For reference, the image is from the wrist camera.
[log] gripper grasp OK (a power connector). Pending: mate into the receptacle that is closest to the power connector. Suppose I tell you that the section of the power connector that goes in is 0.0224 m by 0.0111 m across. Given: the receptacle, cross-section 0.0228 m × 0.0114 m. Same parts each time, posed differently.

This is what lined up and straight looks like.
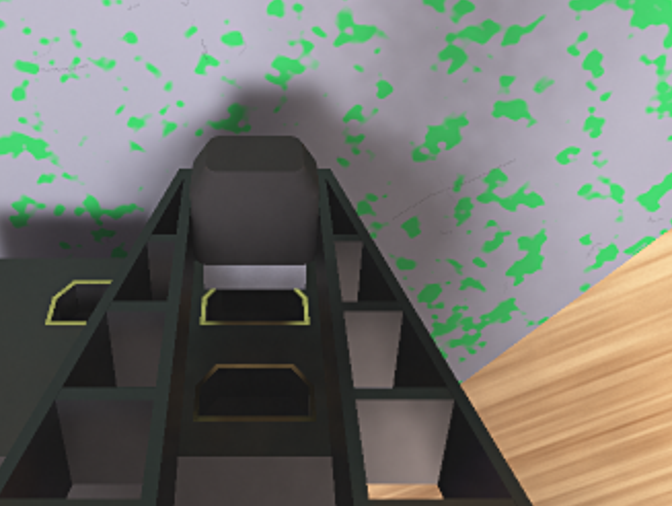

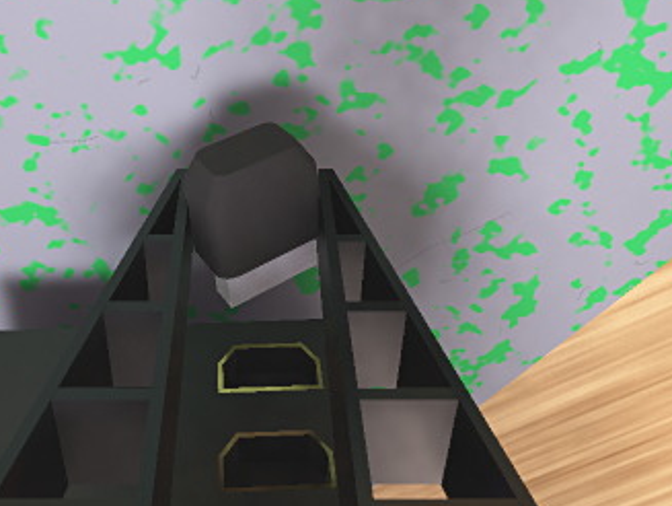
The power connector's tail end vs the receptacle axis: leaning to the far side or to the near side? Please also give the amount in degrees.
far side, 3°
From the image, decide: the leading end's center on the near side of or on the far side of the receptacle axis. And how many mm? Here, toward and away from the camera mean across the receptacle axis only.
far side, 2 mm
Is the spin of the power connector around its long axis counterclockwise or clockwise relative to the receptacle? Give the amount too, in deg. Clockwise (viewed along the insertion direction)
counterclockwise, 28°
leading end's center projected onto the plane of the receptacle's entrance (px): x=262, y=359

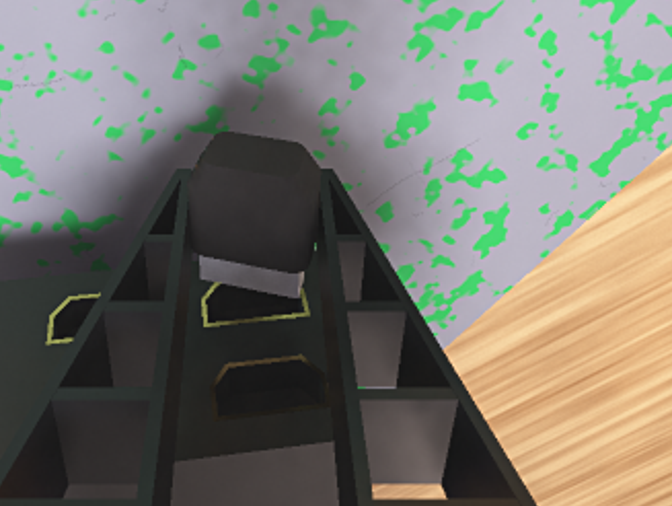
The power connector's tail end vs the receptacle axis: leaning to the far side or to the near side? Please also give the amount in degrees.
0°
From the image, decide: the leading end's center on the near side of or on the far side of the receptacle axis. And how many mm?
near side, 2 mm
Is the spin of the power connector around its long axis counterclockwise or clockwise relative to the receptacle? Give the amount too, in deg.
clockwise, 23°
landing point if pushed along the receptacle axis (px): x=254, y=307

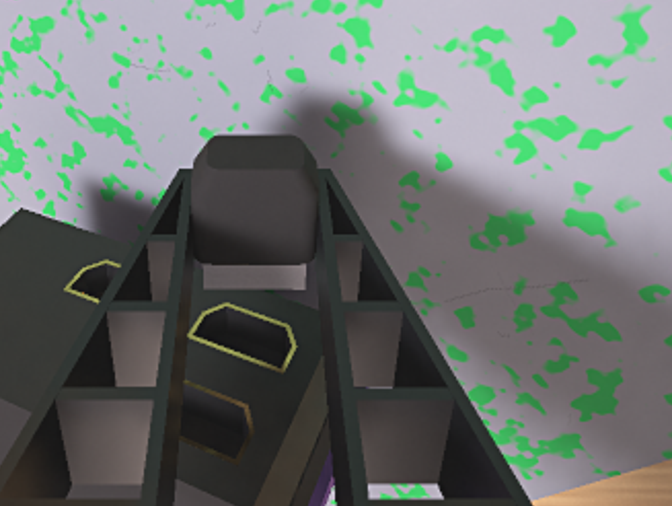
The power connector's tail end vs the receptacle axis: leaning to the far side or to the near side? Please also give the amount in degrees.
0°
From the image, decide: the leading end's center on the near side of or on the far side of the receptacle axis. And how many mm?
far side, 2 mm
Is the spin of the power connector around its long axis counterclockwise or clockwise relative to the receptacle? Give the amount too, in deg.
counterclockwise, 25°
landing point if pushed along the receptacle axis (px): x=253, y=328

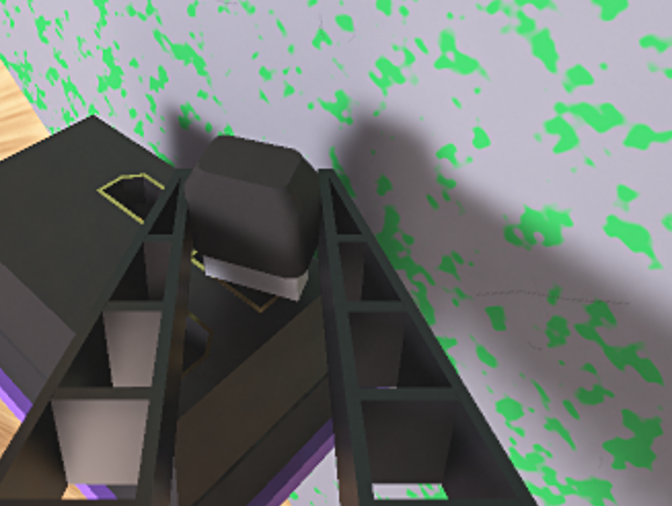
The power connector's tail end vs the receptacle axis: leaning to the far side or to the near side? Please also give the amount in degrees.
near side, 4°
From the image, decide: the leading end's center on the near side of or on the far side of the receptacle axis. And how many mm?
near side, 4 mm
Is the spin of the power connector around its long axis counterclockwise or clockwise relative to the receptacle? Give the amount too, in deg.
counterclockwise, 21°
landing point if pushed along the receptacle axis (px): x=259, y=279

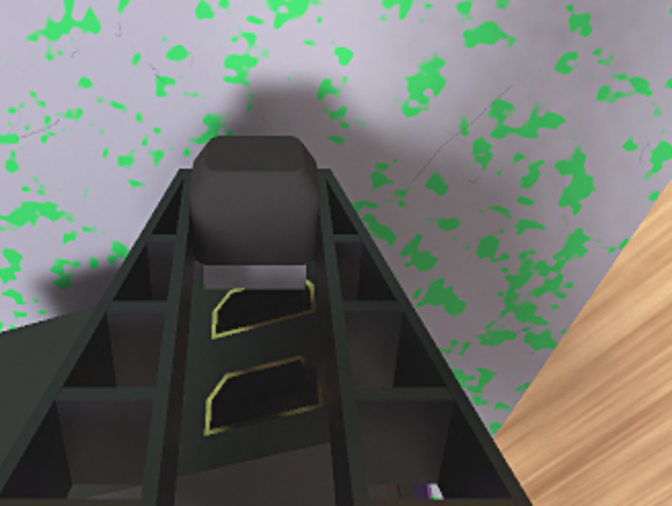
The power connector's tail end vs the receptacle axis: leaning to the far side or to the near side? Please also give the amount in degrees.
near side, 9°
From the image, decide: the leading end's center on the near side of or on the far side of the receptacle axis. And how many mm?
far side, 2 mm
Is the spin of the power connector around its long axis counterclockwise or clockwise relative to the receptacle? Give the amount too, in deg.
0°
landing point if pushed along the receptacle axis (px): x=266, y=294

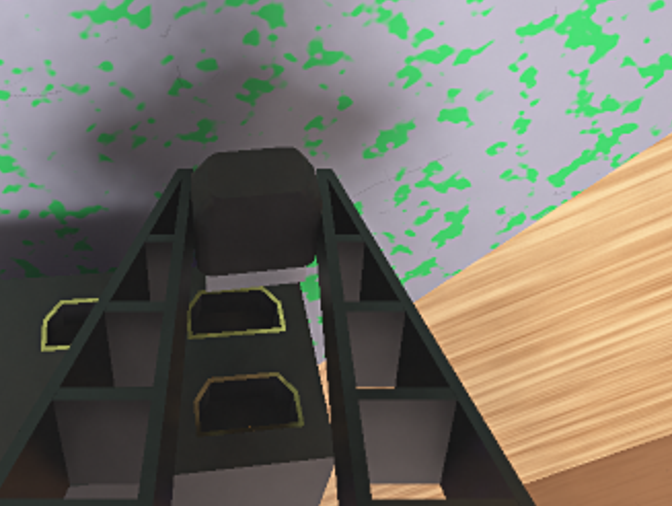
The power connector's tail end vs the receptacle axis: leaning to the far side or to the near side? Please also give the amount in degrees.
near side, 2°
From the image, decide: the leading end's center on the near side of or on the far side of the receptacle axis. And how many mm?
near side, 4 mm
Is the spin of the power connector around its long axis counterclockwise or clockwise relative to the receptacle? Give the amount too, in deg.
clockwise, 1°
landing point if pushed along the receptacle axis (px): x=243, y=325
